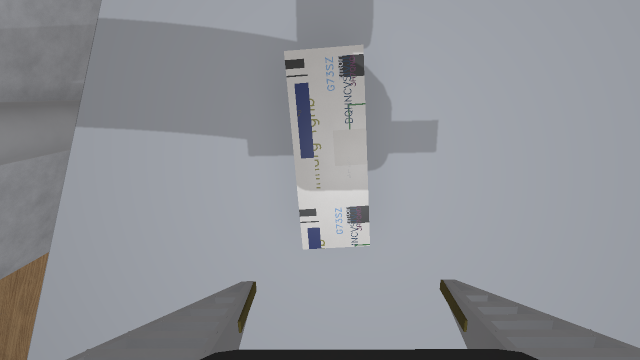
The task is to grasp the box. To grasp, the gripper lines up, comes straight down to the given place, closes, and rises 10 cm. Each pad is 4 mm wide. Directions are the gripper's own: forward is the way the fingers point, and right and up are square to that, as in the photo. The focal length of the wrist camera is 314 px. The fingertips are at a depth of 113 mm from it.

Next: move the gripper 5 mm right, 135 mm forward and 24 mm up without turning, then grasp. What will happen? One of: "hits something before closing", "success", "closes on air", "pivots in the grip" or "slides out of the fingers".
hits something before closing

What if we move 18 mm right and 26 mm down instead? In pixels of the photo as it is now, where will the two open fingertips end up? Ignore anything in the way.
(308, 345) and (482, 345)

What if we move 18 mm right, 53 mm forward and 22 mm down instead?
(314, 263) and (437, 262)

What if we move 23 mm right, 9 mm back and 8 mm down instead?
(320, 321) and (517, 320)

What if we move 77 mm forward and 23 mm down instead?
(286, 245) and (394, 243)
